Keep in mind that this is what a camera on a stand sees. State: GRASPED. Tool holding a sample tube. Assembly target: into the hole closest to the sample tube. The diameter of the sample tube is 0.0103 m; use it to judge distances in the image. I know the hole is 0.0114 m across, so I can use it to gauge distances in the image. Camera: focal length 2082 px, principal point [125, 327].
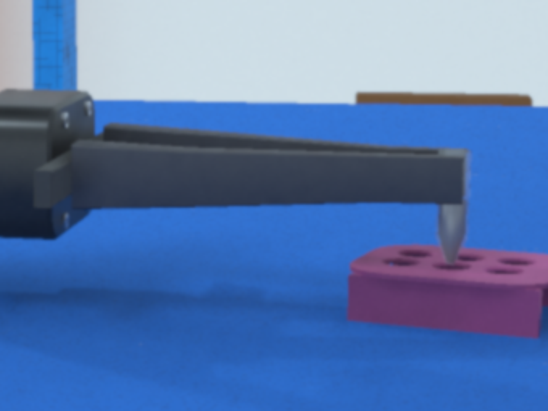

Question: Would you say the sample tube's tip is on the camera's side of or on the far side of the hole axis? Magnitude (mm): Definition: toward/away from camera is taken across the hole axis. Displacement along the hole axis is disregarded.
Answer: Hard to tell from this view: somewhere between 11.0 mm to the camera's side and 1.0 mm to the far side. A closer look or another angle would help.
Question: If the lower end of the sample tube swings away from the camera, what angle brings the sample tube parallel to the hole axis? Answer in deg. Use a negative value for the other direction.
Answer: 14
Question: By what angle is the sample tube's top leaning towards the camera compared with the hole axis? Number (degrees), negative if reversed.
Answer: -14
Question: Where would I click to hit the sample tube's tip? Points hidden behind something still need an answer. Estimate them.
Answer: [450, 264]
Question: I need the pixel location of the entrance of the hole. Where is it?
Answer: [452, 266]
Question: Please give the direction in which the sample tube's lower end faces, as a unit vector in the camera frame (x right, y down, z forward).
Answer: [-0.05, 1.00, -0.02]
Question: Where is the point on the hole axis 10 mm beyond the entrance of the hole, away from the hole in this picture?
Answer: [453, 235]
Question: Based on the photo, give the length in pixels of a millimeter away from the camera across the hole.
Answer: 0.6
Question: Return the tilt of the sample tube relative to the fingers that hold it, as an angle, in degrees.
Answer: 90 deg
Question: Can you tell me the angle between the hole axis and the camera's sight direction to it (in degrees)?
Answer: 79 deg
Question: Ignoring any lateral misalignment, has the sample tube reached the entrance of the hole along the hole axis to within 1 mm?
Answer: yes
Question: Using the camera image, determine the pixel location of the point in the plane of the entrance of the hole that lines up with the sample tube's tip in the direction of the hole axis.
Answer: [450, 266]
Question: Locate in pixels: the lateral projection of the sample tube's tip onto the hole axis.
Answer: [452, 264]
